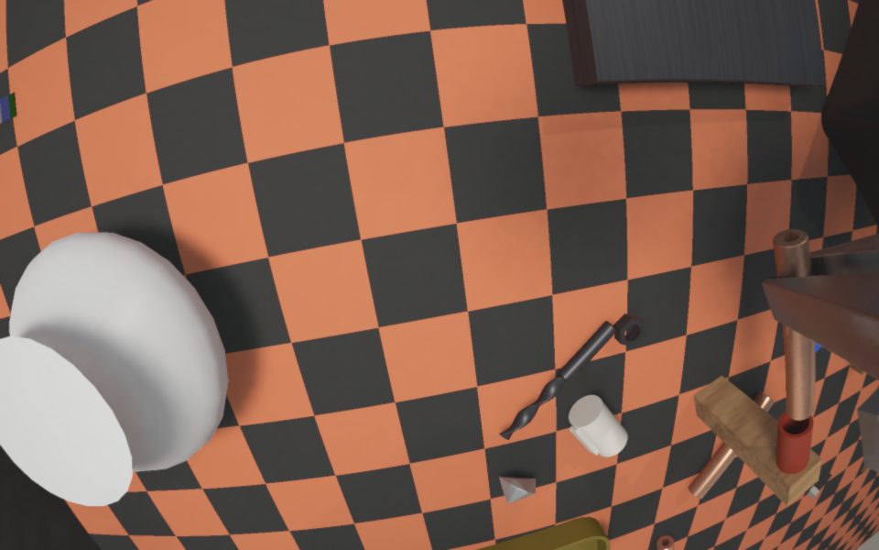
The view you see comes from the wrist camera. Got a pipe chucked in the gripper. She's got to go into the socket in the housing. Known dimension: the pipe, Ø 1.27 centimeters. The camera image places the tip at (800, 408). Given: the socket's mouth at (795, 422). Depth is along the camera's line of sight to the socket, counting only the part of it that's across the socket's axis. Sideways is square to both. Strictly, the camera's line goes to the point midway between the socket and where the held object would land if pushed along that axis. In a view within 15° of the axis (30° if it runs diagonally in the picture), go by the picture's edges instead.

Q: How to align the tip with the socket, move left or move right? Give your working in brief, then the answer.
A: Tip at (800, 408), socket at (795, 422)
Gap along the axis ≈ 9.2 mm
Pushed straight in, it lands at (799, 423)
Its miss has a component of 3.5 px right
Scale that way ≈ 2.15 px/mm
Offset = 3.5 / 2.15 = 1.6 mm
Answer: Left
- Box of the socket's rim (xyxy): [781, 411, 809, 434]
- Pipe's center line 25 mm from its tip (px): (800, 363)
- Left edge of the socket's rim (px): (781, 422)
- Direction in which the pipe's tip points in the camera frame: [0.43, 0.84, 0.33]
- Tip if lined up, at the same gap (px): (796, 408)
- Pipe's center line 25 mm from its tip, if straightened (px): (801, 364)
